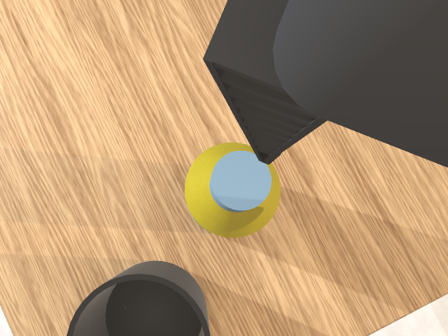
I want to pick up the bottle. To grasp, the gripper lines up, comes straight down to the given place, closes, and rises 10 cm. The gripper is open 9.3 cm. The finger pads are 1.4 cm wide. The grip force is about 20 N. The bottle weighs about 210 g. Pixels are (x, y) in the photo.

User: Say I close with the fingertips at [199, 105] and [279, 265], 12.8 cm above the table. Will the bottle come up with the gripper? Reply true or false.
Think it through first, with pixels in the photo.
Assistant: Way in: clear.
The fingers overlap it by 2.2 cm from their tips.
Width at the pads: 2.7 cm
Once gripped, the pads press on it head-on.
Weight: about 210 g
Center of mass: [227, 195], 0.1 cm horizontally from the middle of where it's gripped
The pads can hold that.
Answer: true
